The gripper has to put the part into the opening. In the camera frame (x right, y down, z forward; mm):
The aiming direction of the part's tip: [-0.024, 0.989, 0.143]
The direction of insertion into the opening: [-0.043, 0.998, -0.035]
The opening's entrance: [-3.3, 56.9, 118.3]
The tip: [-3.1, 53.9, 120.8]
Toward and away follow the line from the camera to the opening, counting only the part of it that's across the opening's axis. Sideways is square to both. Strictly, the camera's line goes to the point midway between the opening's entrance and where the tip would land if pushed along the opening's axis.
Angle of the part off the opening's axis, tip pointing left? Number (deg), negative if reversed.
-1.1
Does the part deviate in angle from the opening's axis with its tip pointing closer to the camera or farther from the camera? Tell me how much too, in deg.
farther, 10.2°
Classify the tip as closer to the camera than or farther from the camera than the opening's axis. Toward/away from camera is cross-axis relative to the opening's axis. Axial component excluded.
farther
